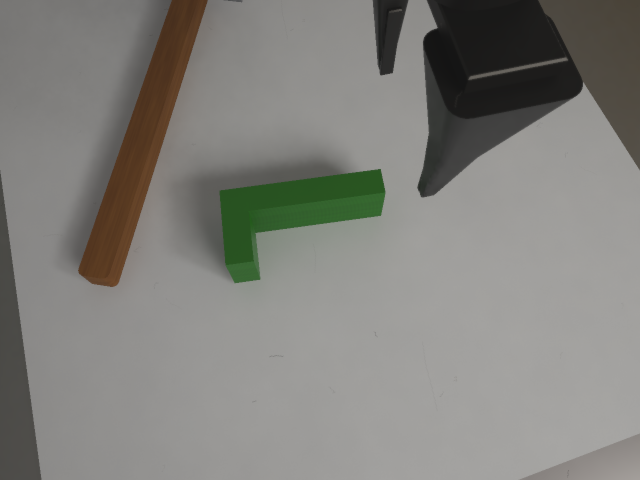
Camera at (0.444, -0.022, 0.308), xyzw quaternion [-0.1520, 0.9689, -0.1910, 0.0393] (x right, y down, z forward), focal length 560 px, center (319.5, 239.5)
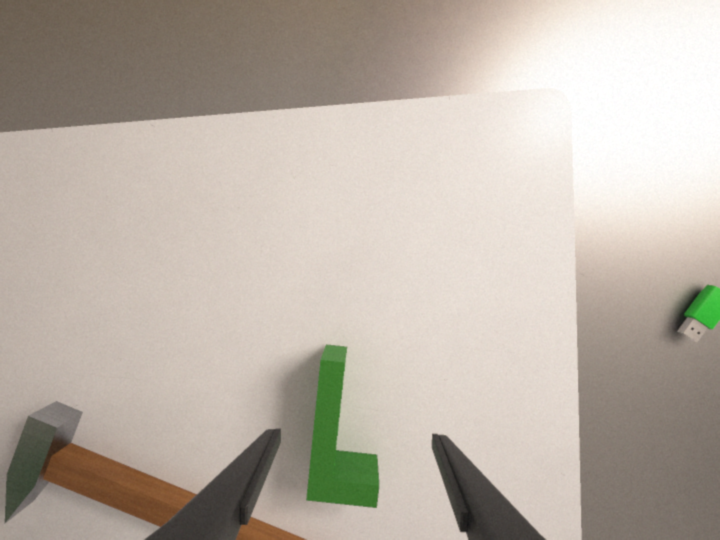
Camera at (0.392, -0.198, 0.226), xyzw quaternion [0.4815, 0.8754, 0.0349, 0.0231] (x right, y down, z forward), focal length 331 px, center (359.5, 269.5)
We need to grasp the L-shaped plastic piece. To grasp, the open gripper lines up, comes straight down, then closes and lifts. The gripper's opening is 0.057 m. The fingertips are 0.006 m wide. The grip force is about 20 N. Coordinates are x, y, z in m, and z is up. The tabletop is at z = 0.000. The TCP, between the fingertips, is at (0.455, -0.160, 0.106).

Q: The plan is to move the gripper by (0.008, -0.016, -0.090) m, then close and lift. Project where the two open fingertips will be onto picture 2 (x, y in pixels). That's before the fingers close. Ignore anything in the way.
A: (287, 352) and (375, 355)

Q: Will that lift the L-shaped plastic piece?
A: Yes

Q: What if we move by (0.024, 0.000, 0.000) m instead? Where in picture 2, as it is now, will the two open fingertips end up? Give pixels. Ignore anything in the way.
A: (249, 484) and (397, 489)

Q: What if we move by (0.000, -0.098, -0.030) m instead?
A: (115, 287) and (238, 290)

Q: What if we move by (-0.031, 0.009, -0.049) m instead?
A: (349, 342) and (458, 345)

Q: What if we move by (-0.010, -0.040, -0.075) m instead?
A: (262, 315) and (358, 318)

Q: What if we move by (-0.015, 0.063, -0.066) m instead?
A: (415, 403) and (513, 407)

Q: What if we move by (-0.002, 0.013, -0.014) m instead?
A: (318, 428) and (453, 433)

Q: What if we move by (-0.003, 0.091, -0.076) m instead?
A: (438, 435) and (530, 438)

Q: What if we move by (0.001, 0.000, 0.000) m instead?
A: (279, 437) and (429, 442)
